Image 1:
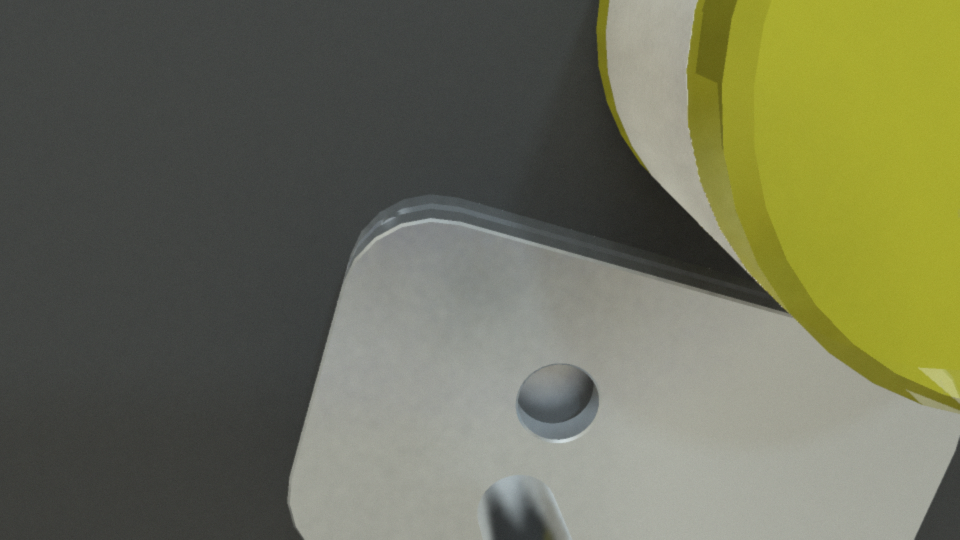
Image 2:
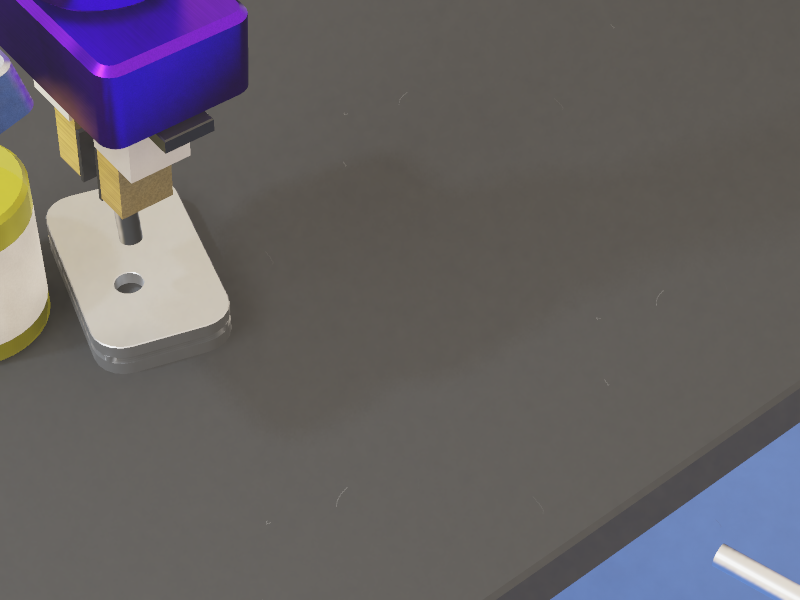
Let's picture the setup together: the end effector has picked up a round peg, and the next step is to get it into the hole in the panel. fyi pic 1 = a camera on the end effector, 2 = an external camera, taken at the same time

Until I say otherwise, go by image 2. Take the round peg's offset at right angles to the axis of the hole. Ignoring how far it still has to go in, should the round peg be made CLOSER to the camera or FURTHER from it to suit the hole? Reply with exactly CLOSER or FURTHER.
FURTHER
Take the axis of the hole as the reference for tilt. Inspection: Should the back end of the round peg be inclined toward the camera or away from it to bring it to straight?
The back end should be inclined 4° toward the camera.
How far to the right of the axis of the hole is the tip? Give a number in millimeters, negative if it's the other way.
+3.1
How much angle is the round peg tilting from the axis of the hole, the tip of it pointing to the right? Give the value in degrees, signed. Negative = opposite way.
+3
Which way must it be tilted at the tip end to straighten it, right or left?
left
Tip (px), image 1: (516, 511)
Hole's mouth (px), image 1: (558, 403)
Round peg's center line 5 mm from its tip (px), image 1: (524, 533)
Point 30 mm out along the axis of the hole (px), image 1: (589, 510)
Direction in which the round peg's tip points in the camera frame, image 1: [-0.13, -0.28, 0.95]
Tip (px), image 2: (131, 237)
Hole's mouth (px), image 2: (128, 282)
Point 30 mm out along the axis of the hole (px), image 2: (121, 227)
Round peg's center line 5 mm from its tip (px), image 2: (129, 227)
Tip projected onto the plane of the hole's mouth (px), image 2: (138, 295)
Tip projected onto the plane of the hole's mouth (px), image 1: (499, 398)
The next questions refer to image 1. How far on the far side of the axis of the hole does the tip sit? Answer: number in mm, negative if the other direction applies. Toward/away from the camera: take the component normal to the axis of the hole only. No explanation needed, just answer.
-2.8
